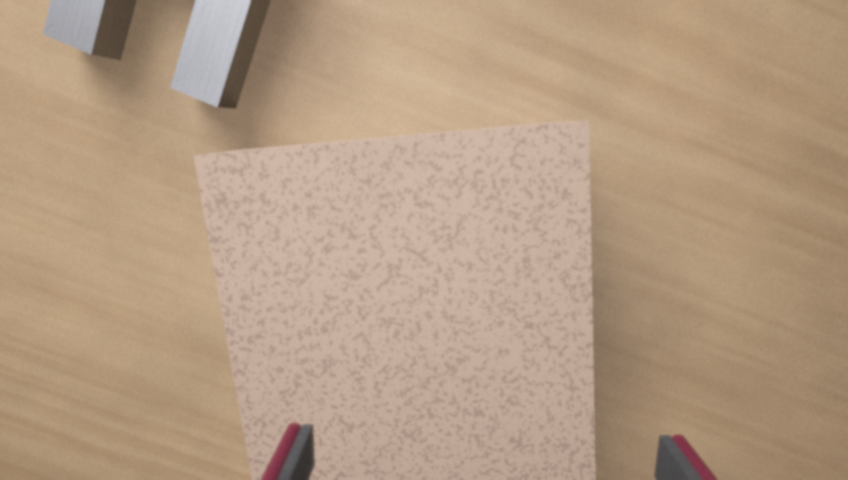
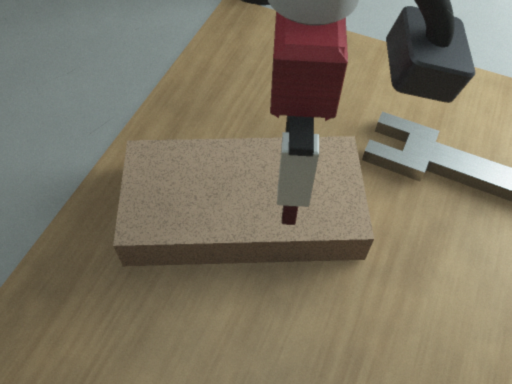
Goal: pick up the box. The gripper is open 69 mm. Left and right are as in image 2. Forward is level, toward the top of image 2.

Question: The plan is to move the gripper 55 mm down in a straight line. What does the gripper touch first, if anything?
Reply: The box
